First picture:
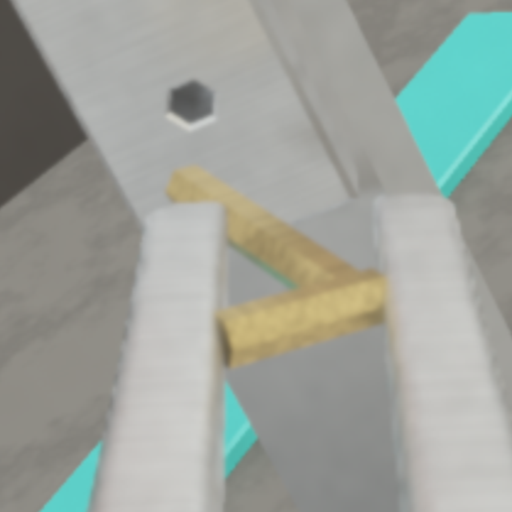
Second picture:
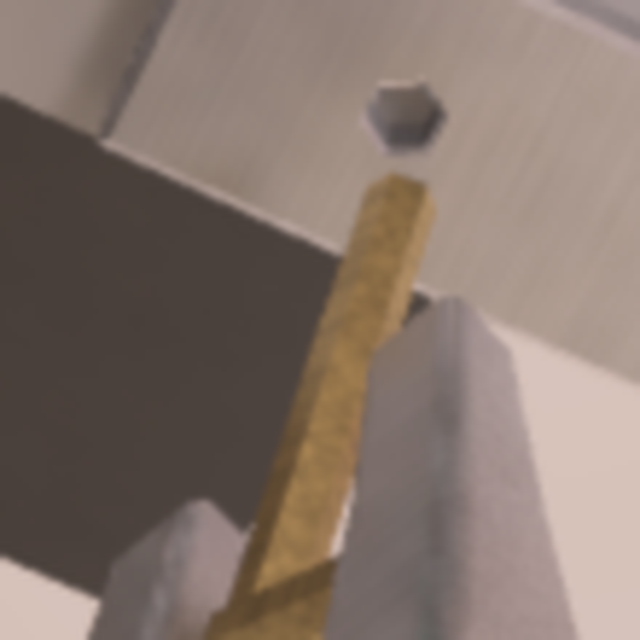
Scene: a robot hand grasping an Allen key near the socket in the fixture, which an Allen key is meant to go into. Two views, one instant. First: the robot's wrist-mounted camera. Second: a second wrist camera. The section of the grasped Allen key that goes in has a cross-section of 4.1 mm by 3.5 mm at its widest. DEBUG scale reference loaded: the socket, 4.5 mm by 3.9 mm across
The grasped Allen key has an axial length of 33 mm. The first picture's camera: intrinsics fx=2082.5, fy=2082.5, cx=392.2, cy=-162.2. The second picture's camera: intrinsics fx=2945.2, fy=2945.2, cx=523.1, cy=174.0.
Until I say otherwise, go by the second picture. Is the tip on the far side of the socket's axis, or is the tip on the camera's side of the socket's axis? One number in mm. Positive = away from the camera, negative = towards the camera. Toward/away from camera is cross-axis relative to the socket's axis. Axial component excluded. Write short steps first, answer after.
The second picture: tip at (402, 195), socket at (404, 118)
The first picture: tip at (185, 186), socket at (192, 104)
Let g be the gap along the axis, d the offset away from the second picture's camera, and s the offset to the right in the second picture
s ≈ 0.0 mm
In the second picture it looks 4.3 mm out along the axis: 0.3 g + 0.95 d = 4.3
In the first picture it looks 6.9 mm out along the axis: 0.47 g - 0.71 d - 0.53 s = 6.9
Solving: g = 14.6 mm, d = -0.1 mm
=> -0.1
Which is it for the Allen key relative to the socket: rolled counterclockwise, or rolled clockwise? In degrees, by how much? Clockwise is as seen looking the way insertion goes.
23° clockwise
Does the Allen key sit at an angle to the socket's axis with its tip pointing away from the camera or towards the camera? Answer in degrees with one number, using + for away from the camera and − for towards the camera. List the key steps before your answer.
Tip at (402, 195)
30 mm back along its center line: (264, 623)
If it were straight, that would be at (396, 410)
The difference has a component of 248.8 px away from the camera
At about 19.45 px/mm, that's 248.8 / 19.45 = 12.8 mm
Its back end leans asin(12.8 / 30) = 25° that way, so its tip points towards the camera
=> -25
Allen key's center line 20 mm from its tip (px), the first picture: (289, 256)
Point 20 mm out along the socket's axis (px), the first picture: (185, 217)
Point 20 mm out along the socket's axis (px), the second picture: (401, 231)
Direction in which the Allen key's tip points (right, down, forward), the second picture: [0.19, -0.68, 0.71]
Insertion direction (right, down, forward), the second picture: [-0.03, -0.32, 0.95]
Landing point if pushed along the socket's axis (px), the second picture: (405, 116)
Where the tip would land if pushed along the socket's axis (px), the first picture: (190, 105)
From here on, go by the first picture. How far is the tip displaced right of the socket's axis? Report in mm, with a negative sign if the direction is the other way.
-0.1
